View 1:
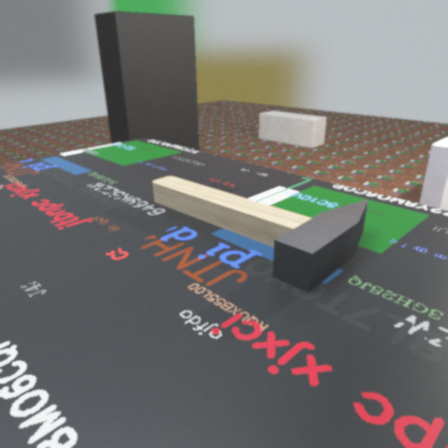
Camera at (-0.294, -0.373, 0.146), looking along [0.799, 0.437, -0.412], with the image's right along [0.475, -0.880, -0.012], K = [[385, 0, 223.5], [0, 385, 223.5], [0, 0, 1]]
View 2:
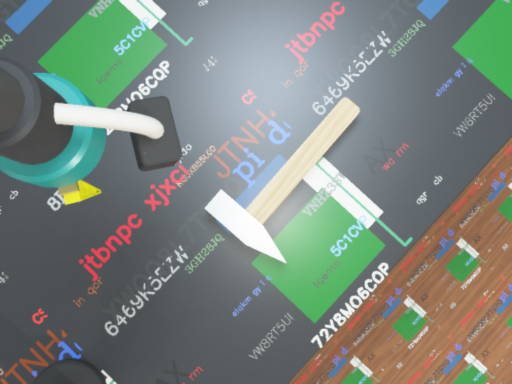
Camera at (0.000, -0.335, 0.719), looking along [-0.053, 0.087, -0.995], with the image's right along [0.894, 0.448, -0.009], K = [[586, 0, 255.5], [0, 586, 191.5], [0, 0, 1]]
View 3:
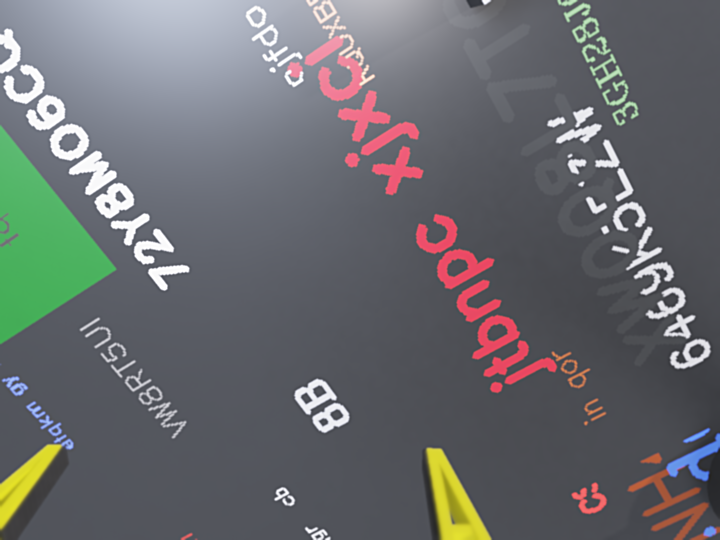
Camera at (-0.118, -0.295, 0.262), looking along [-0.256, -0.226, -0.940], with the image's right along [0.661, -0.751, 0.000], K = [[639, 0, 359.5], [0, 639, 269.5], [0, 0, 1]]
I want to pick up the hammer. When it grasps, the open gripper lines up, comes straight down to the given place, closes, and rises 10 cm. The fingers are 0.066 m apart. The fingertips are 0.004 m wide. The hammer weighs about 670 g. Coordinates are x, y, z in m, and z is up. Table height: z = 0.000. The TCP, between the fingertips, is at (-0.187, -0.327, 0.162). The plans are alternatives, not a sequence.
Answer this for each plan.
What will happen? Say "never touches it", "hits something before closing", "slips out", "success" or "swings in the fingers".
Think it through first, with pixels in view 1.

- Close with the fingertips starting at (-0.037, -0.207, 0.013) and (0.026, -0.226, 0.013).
Open fingertips: (198, 219) and (249, 200)
Their height above the table: 0.013 m
Way in: clear.
The fingers overlap it by 0.009 m from their tips.
Width at the pads: 0.026 m
Once gripped, the pads press on it head-on.
Weight: about 670 g
Center of mass: (314, 238), 0.093 m horizontally from the middle of where it's gripped
That's more twist than the pads can resist.
Answer: swings in the fingers

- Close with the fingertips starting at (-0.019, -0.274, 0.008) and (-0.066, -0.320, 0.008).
Open fingertips: (278, 231) and (317, 271)
Their height above the table: 0.008 m
Way in: a finger hits the hammer at (323, 243).
Answer: hits something before closing
